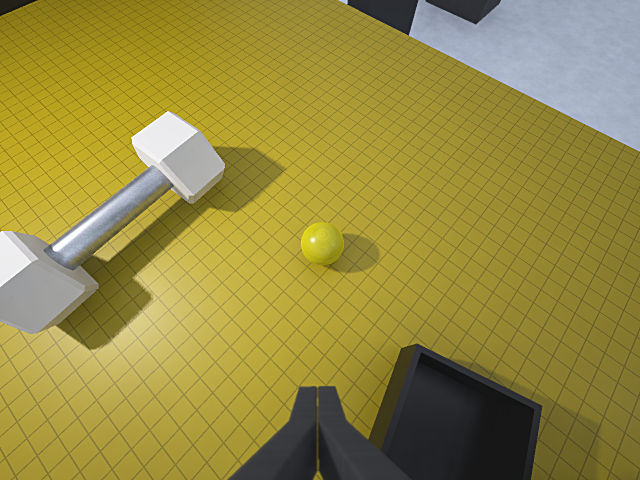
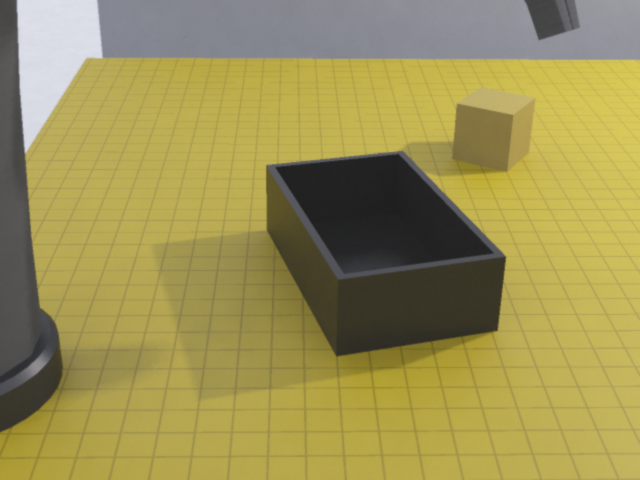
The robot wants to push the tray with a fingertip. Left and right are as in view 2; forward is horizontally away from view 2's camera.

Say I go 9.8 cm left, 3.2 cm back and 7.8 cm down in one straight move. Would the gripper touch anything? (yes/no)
no
